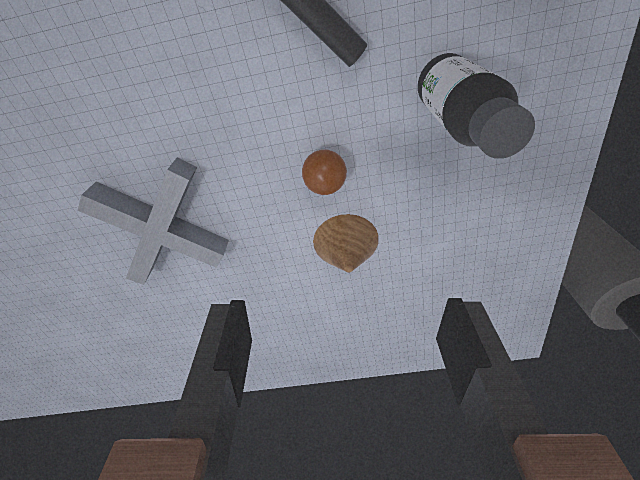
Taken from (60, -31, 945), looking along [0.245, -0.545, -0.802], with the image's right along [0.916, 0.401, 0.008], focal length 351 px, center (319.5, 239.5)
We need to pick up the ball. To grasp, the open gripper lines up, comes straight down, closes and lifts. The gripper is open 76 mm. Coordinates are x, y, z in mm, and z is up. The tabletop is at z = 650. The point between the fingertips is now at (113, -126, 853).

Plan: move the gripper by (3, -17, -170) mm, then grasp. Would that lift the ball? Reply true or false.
false
